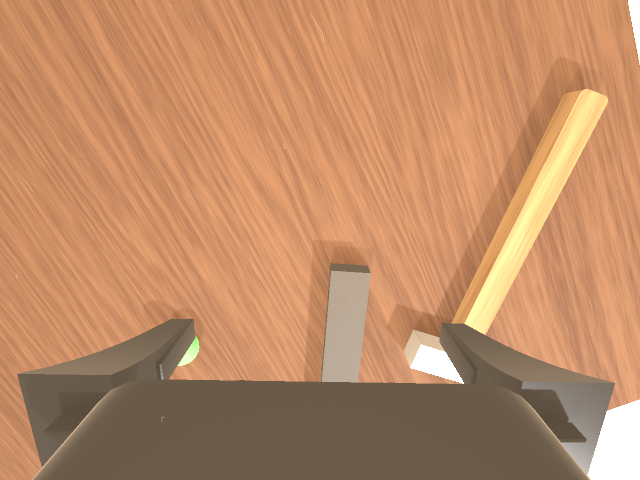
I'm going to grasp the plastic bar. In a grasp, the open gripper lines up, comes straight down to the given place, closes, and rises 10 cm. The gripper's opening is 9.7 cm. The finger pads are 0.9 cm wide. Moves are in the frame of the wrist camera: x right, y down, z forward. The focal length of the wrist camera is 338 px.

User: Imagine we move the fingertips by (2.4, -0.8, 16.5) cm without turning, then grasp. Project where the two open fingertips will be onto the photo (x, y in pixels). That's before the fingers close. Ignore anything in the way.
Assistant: (291, 270) and (401, 271)

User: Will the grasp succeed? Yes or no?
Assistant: Yes
